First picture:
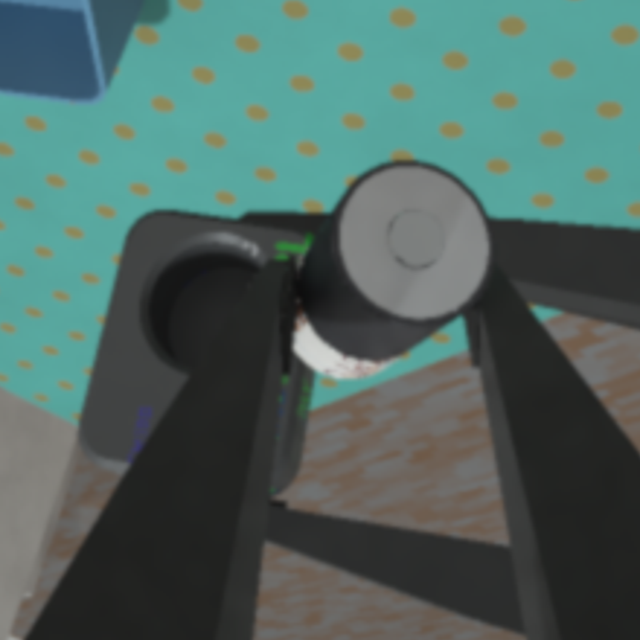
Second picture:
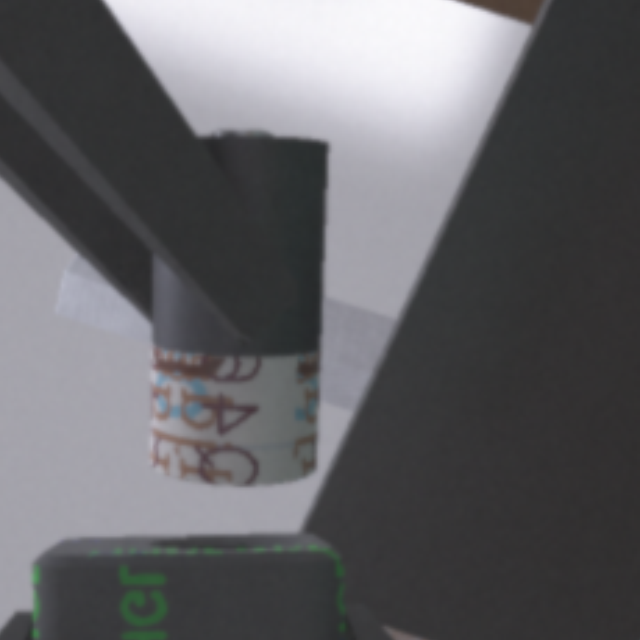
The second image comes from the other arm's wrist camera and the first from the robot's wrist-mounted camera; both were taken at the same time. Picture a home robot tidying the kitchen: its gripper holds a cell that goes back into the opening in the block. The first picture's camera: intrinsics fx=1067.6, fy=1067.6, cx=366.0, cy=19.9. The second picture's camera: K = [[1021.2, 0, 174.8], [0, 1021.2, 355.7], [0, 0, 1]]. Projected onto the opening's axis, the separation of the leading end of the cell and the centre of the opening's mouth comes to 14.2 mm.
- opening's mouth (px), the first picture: [210, 302]
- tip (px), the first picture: [347, 308]
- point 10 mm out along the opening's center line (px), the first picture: [202, 292]
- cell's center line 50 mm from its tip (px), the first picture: [415, 239]
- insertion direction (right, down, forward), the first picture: [0.02, 0.45, 0.89]
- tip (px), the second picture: [233, 465]
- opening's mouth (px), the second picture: [228, 542]
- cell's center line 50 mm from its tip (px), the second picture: [241, 140]
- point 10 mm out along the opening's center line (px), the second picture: [227, 487]
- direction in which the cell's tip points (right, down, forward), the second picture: [-0.02, 0.99, 0.15]
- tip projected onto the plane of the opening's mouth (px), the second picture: [235, 557]
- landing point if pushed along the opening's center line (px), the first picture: [350, 323]
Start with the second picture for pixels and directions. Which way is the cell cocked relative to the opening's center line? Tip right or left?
left
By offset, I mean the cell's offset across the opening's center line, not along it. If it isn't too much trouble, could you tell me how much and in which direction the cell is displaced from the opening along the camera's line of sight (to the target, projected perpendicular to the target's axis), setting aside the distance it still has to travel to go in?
29.3 mm toward the camera
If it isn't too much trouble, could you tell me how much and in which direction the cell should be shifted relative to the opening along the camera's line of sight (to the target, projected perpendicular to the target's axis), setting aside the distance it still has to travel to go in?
29.3 mm away from the camera
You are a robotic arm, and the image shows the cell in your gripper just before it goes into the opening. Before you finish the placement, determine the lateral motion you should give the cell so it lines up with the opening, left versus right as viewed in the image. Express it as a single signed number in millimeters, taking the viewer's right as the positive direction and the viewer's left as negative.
-1.1 mm
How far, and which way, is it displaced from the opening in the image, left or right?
1.1 mm right
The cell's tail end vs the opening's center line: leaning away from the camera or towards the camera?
towards
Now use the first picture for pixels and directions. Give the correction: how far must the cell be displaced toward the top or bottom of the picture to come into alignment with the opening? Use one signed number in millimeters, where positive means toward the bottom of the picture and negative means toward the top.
-4.3 mm
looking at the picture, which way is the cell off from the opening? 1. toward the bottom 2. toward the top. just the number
1
